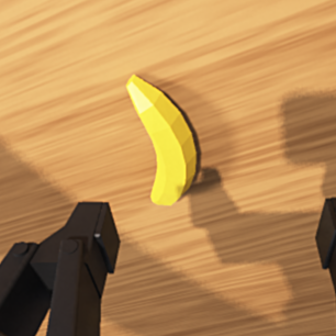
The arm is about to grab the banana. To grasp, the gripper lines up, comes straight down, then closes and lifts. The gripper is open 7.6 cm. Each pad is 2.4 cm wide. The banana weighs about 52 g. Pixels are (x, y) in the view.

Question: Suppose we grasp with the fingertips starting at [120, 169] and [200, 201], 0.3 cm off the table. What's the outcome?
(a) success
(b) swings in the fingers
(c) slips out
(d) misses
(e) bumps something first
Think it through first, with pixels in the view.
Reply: Way in: clear.
The fingers overlap it by 2.0 cm from their tips.
Width at the pads: 2.6 cm
Once gripped, the pads press on it about 10° from head-on.
Weight: about 52 g
Center of mass: [169, 153], 4.7 cm horizontally from the middle of where it's gripped
The pads can hold that.
Answer: a
